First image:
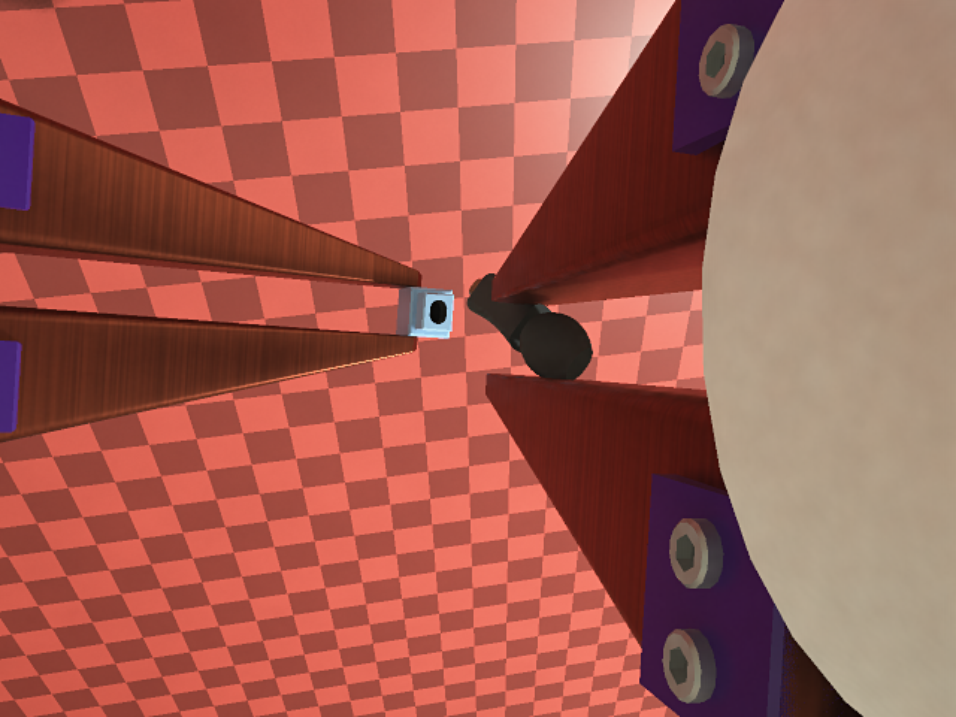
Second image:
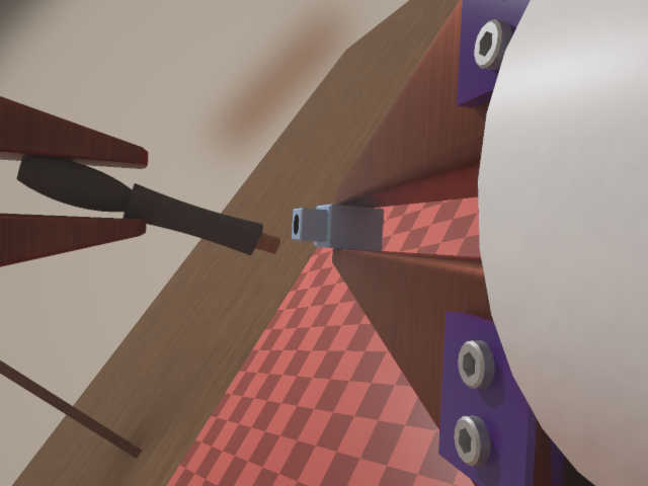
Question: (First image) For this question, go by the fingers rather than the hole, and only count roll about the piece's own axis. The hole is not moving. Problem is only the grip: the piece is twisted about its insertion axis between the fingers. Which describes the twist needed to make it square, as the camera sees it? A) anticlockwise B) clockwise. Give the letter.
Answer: A
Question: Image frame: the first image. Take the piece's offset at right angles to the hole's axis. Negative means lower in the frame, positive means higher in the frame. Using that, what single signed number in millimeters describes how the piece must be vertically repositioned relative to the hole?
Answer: -4.2 mm
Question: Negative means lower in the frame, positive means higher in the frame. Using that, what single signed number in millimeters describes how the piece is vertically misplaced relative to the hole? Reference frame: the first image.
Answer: +4.2 mm
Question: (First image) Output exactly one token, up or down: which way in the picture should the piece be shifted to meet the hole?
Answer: down
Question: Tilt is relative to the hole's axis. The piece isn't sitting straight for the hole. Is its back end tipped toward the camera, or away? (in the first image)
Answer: Toward
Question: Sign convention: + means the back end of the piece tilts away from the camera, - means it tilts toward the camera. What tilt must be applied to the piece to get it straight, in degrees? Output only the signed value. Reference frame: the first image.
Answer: +4
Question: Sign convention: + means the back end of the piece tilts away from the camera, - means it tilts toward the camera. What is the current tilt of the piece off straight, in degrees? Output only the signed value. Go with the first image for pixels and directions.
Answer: -4
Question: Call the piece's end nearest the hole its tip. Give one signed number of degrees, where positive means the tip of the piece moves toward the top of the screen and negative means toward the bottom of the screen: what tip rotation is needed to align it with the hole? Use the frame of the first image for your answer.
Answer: -13
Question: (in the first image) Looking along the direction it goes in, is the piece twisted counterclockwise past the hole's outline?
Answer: No.
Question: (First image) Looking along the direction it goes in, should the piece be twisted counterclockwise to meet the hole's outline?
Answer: Yes.
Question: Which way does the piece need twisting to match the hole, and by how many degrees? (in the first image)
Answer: Counterclockwise, 30°
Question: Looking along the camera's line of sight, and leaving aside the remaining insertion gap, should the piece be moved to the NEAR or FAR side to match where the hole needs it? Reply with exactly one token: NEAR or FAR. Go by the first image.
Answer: NEAR
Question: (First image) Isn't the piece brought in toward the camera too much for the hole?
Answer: No
